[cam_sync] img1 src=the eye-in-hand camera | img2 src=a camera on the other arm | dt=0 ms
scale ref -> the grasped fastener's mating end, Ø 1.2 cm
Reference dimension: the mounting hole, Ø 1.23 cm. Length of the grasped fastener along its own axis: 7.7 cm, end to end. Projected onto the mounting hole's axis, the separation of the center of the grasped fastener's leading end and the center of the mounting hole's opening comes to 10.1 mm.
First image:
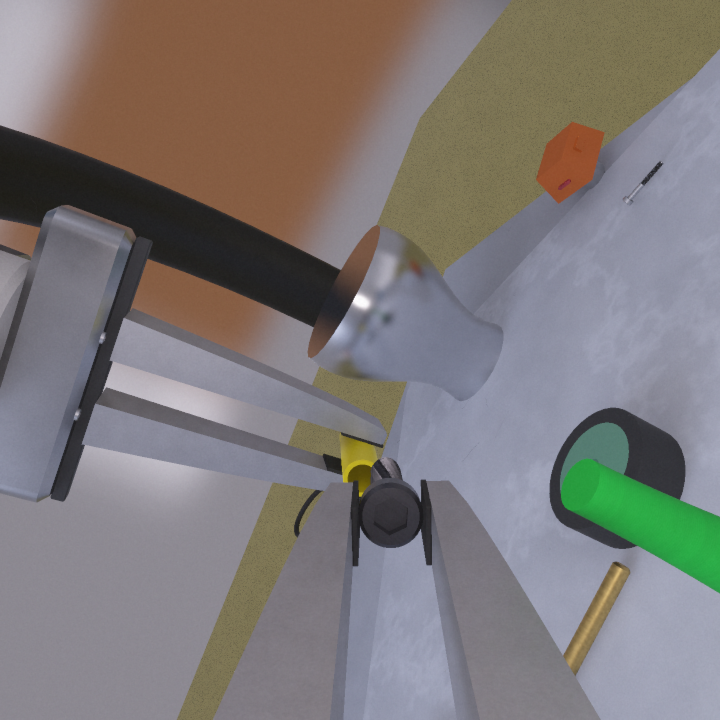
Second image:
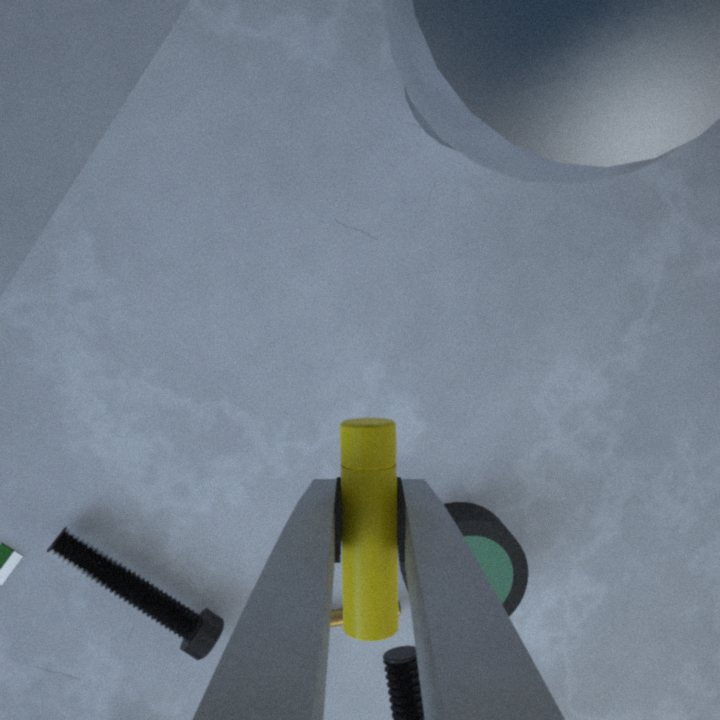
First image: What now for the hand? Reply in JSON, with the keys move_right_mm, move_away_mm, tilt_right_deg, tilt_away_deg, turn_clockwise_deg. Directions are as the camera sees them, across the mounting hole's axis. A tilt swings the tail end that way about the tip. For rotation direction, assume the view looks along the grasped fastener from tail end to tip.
{"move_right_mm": -9.8, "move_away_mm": 4.5, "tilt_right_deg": 2, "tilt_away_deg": 11, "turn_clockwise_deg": 0}
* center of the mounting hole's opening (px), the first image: [362, 478]
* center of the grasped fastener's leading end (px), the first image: [385, 471]
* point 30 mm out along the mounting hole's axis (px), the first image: [366, 507]
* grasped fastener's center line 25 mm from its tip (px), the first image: [386, 483]
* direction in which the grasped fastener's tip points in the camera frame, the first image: [0.02, 0.01, 1.00]
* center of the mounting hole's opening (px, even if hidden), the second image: [370, 628]
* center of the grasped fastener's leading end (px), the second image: [401, 652]
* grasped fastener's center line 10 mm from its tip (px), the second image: [406, 686]
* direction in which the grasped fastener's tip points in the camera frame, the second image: [-0.16, -0.98, 0.09]
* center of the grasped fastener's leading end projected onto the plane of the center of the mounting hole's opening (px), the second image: [401, 619]
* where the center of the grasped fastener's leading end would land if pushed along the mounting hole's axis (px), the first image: [383, 463]
